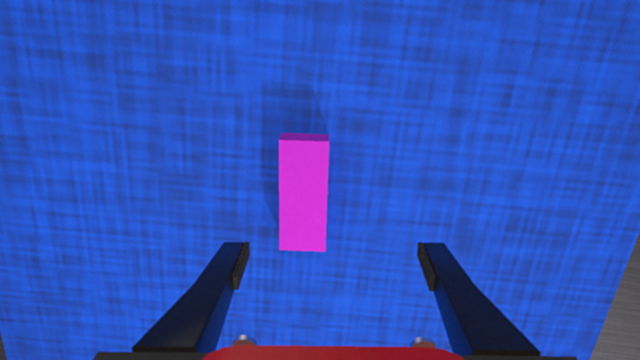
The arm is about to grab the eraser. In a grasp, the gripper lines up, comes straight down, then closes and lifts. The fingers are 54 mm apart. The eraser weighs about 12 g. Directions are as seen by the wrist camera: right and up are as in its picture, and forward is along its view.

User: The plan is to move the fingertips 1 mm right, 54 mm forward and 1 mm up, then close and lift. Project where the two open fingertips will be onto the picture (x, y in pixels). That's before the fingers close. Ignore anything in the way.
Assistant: (272, 227) and (393, 227)

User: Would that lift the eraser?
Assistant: No

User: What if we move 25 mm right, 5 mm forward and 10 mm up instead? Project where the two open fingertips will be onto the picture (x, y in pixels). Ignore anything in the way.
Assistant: (326, 215) and (489, 216)

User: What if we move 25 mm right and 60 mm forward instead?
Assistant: (324, 227) and (441, 227)

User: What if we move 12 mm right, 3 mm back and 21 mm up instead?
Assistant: (286, 183) and (457, 182)

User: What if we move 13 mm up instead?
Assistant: (249, 206) and (417, 206)
